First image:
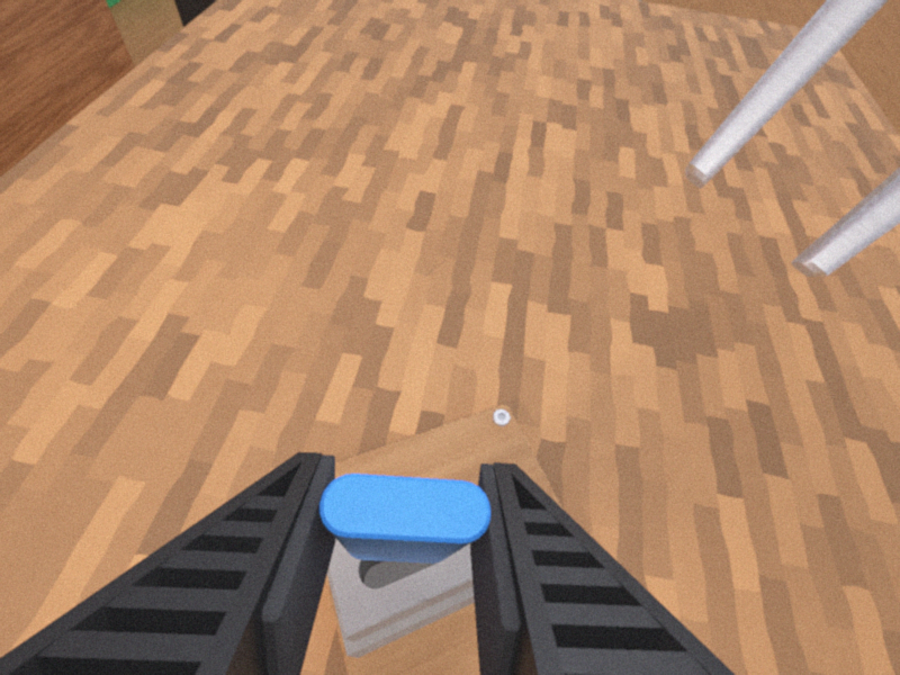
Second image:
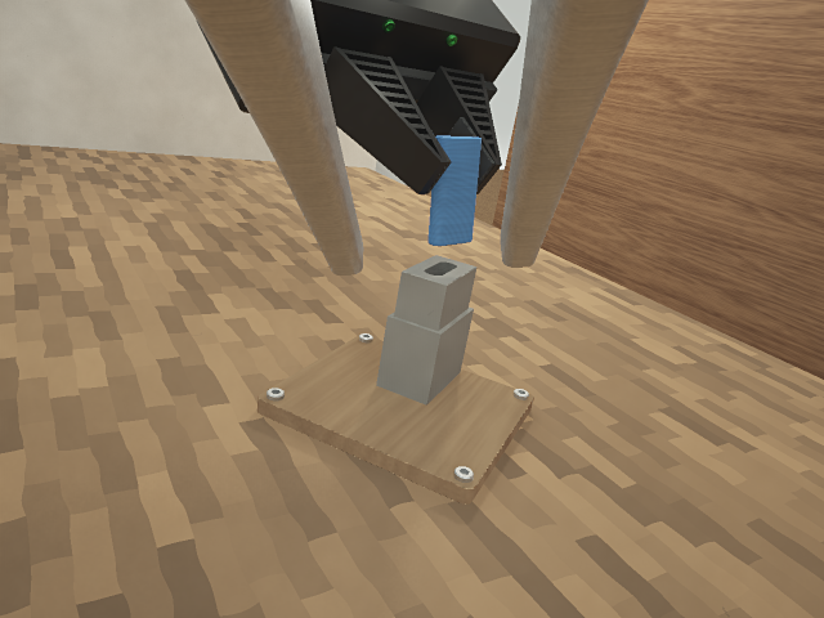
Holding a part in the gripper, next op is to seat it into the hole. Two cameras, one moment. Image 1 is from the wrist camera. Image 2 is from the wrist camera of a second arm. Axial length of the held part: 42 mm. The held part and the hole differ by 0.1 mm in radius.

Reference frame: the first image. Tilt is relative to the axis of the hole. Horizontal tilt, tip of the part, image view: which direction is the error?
Left
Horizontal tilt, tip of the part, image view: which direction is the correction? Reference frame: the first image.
Right
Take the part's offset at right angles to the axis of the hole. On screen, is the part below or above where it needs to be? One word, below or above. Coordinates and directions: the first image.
above
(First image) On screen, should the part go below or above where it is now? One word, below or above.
below
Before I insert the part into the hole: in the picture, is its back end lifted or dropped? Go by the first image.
Dropped
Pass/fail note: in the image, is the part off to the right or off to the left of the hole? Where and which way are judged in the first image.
Off to the left
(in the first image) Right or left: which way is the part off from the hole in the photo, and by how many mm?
Left, 2 mm
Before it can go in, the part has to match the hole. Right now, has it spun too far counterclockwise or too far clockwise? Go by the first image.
clockwise
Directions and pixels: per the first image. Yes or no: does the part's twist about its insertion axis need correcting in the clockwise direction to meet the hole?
No
